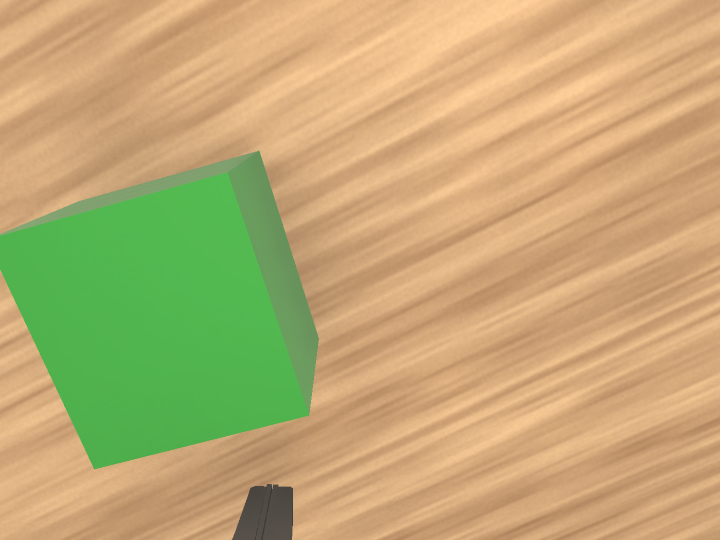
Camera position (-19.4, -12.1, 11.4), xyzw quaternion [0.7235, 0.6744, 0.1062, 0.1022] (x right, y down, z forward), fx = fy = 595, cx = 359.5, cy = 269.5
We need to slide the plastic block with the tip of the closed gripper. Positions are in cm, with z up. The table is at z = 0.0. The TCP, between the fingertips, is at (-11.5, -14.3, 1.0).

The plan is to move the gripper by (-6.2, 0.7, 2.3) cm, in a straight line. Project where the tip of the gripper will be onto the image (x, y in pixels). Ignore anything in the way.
(254, 226)

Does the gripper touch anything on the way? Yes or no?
Yes
